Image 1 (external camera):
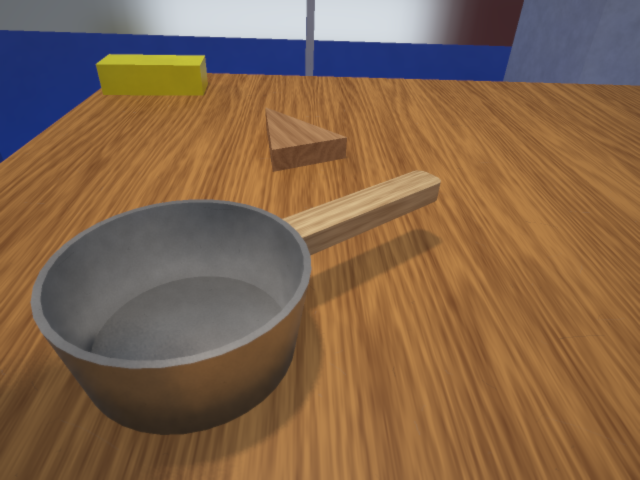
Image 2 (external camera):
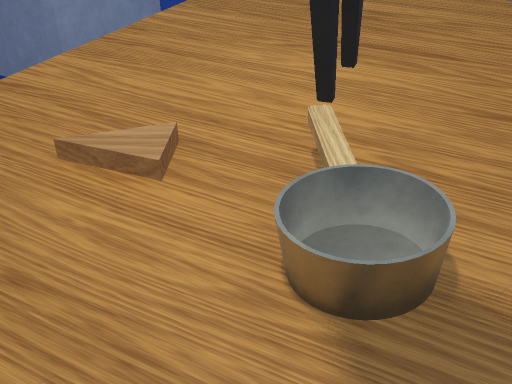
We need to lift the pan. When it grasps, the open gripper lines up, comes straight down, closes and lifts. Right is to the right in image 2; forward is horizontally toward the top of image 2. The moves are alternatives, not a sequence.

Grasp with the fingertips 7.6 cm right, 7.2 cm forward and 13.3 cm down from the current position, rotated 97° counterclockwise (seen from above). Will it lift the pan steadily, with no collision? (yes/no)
no

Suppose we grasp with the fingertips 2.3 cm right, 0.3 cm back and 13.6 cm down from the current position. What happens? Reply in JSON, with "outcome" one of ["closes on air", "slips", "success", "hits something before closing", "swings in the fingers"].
{"outcome": "swings in the fingers"}
